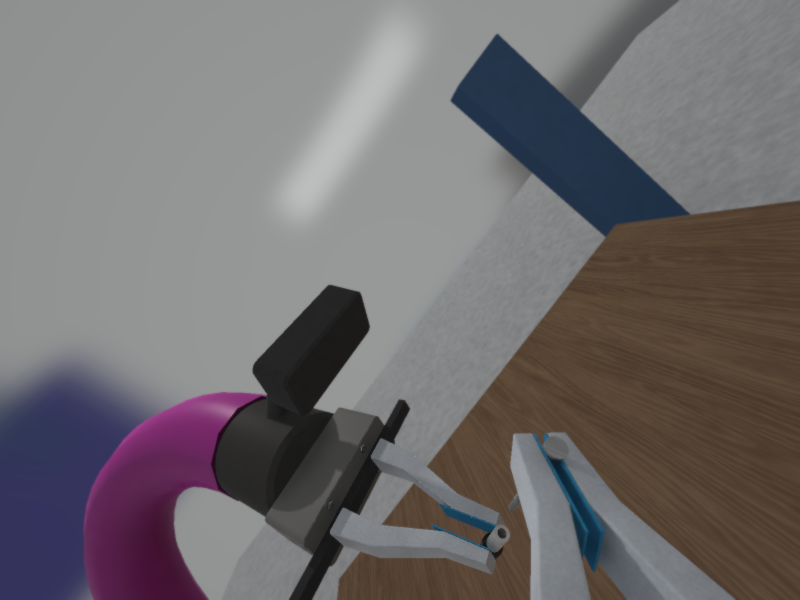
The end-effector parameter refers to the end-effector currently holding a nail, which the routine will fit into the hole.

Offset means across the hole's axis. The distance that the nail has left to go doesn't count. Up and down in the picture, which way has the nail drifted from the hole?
Up

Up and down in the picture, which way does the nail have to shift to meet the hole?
Down

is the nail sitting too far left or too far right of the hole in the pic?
too far left

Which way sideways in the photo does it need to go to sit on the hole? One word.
right
